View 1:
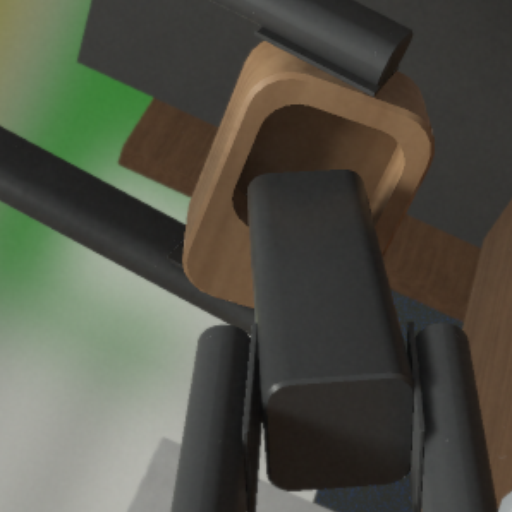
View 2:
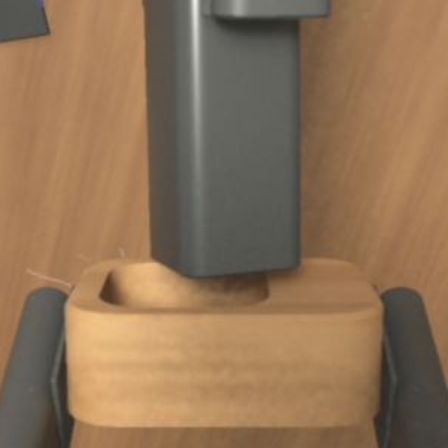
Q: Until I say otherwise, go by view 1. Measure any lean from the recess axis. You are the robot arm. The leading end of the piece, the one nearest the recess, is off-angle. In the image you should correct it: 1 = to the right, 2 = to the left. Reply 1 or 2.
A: 1
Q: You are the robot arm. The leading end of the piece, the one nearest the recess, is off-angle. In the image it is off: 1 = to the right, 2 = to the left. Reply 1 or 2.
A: 2
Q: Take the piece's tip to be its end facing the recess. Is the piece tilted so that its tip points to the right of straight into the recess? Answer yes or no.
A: no
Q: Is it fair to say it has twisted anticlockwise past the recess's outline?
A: Yes
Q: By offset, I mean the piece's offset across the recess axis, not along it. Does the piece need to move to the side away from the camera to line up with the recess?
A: No
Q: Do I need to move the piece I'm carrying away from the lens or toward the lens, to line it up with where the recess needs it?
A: I need to move it toward the lens.
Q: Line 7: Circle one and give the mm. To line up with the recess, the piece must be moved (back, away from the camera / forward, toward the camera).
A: Forward, toward the camera, 5.3 mm
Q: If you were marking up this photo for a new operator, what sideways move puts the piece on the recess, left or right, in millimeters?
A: Right, 2.3 mm
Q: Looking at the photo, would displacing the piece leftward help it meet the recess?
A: No
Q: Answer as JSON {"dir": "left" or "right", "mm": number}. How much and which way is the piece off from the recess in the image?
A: {"dir": "left", "mm": 2.3}
